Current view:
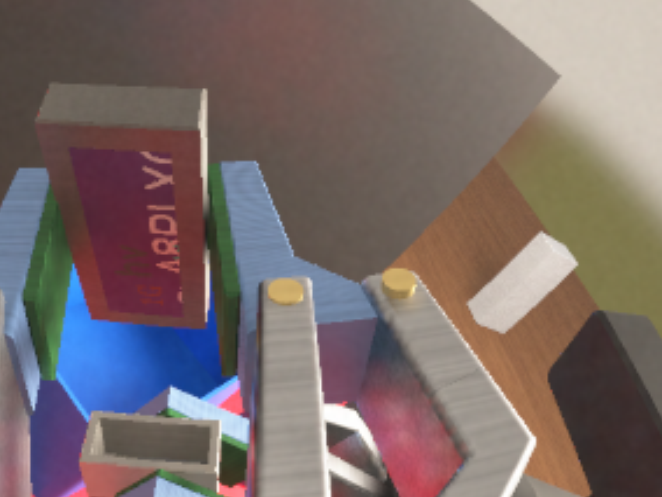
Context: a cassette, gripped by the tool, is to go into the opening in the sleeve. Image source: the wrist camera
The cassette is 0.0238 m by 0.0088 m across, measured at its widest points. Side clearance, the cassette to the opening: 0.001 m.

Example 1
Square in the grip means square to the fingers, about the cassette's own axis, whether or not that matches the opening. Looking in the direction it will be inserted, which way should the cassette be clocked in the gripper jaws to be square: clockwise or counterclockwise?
Counterclockwise

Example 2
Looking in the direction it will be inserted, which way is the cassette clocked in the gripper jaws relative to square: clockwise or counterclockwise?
Clockwise

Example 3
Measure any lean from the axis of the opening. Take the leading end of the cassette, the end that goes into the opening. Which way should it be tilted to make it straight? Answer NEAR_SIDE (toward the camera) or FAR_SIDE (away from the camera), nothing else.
NEAR_SIDE

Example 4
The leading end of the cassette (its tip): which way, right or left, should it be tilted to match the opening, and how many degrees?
Left, 2.7°

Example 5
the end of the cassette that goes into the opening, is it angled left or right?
right

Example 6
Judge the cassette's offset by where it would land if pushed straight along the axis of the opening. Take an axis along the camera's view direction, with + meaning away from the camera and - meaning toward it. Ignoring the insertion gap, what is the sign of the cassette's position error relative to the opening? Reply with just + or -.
+

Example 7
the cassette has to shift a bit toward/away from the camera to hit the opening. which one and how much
toward, 14.4 mm

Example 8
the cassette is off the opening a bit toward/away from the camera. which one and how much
away, 14.4 mm

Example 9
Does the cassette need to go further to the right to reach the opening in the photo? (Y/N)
N

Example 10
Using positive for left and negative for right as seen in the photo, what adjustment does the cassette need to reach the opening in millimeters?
+2.1 mm

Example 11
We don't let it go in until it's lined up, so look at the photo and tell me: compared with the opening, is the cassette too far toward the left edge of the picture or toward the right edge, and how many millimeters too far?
Toward the right edge, 2.1 mm
